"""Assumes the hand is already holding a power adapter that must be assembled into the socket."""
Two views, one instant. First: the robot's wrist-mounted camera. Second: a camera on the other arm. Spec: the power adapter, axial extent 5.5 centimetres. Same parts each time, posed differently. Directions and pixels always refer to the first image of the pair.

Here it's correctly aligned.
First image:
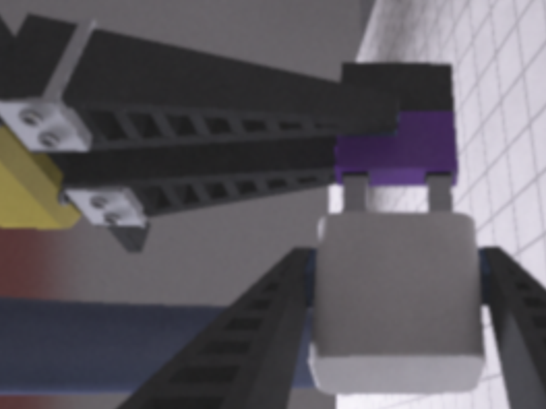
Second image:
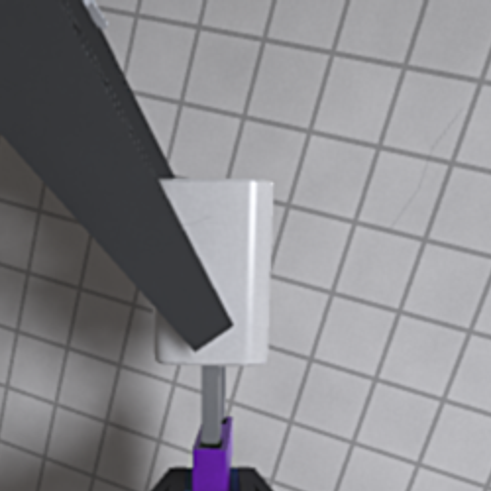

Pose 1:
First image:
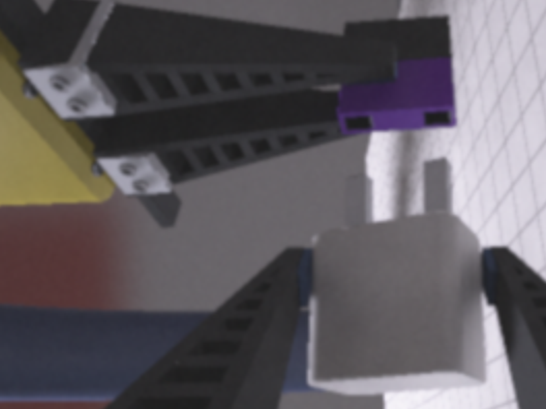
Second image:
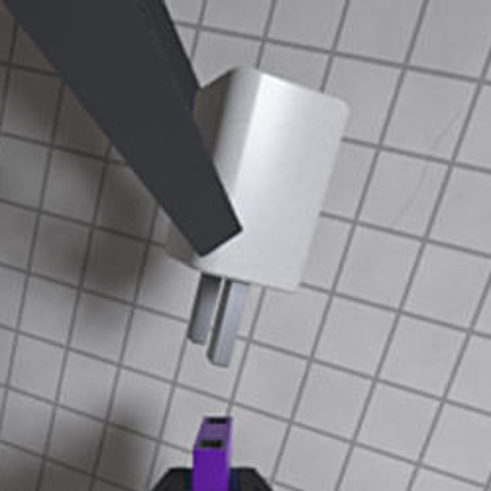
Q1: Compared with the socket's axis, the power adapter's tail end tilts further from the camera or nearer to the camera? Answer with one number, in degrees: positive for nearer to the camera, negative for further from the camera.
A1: -14

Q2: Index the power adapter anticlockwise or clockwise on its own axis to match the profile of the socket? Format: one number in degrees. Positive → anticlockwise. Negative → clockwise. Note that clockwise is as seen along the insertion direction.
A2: -19

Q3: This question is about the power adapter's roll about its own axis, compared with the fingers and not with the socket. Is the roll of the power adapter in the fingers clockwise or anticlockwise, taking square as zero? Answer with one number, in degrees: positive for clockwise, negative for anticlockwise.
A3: -24

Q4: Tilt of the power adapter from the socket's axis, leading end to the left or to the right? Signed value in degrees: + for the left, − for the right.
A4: 0
